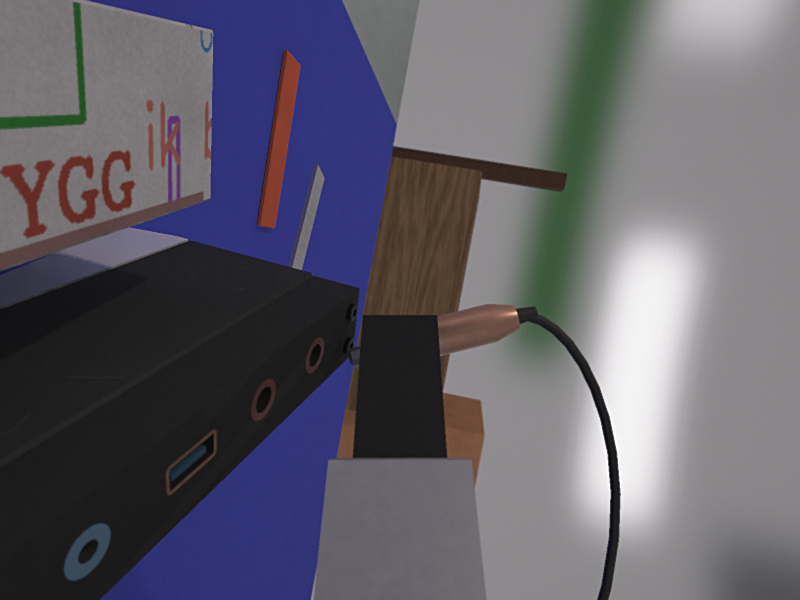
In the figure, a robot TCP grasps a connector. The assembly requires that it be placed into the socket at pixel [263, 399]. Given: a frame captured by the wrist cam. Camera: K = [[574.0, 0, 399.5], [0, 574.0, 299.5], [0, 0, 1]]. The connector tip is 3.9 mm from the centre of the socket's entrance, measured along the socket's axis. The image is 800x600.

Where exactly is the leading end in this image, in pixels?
(349, 358)

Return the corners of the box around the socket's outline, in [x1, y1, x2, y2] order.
[255, 386, 271, 412]

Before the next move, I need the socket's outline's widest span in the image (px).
28 px

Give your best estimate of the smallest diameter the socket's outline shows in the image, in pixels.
12 px

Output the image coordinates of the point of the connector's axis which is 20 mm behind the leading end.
(418, 341)

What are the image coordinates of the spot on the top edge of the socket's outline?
(268, 386)

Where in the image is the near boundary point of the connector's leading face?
(348, 356)

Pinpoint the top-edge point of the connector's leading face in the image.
(348, 351)

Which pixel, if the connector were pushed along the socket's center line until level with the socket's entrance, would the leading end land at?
(337, 354)

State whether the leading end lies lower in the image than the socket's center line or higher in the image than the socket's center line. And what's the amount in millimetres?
higher, 16 mm

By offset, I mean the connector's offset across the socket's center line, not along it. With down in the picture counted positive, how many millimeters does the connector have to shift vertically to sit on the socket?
16 mm

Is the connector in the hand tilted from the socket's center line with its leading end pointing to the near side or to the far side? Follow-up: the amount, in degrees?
near side, 12°

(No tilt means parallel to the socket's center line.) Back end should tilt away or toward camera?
toward

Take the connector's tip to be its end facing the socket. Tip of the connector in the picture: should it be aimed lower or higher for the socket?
higher

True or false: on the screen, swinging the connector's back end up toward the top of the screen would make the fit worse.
True

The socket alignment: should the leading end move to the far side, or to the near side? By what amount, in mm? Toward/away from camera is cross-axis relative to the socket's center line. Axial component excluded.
near side, 34 mm

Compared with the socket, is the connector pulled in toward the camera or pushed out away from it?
Pushed out
